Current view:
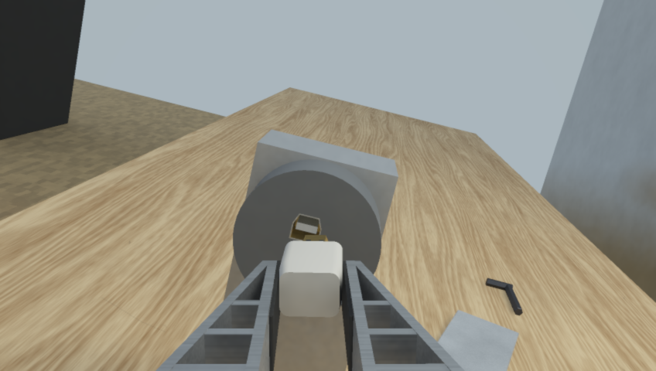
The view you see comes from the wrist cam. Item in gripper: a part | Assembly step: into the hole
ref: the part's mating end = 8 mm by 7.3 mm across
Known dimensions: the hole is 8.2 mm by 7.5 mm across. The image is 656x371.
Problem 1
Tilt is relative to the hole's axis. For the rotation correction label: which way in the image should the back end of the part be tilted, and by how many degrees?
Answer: Left, 2°

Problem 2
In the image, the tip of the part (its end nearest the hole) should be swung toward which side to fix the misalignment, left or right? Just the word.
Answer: right

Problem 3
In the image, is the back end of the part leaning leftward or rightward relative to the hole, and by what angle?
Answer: Rightward, 2°

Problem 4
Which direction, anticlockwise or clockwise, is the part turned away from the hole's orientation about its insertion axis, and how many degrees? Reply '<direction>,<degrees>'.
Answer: anticlockwise,13

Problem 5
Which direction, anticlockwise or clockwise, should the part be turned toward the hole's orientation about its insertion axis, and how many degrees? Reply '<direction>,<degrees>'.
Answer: clockwise,13

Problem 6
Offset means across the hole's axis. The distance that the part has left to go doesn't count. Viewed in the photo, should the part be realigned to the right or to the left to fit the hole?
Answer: Left

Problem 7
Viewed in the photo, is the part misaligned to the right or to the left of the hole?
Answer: Right
